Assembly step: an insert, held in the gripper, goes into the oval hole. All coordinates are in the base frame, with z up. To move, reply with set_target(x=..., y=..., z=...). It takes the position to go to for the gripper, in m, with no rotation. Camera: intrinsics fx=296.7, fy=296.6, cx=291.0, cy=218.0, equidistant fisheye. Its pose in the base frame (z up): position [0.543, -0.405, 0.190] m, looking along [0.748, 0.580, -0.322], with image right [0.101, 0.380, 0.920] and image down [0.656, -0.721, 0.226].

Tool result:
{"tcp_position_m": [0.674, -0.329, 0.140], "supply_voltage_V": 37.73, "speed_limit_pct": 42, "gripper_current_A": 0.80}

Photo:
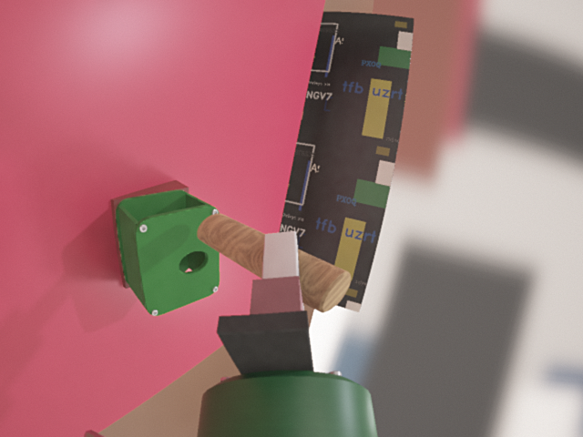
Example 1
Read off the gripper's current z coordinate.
0.140
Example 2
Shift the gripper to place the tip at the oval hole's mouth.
set_target(x=0.701, y=-0.346, z=0.125)
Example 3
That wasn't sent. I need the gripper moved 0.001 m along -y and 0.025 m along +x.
set_target(x=0.699, y=-0.330, z=0.140)
